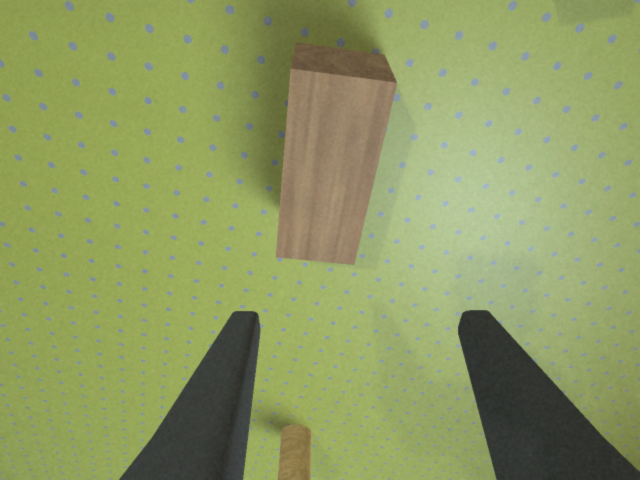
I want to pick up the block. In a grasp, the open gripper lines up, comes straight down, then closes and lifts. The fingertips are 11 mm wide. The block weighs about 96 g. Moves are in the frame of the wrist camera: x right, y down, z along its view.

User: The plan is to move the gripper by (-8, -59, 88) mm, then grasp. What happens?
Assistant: It's held firmly, and lifts cleanly.
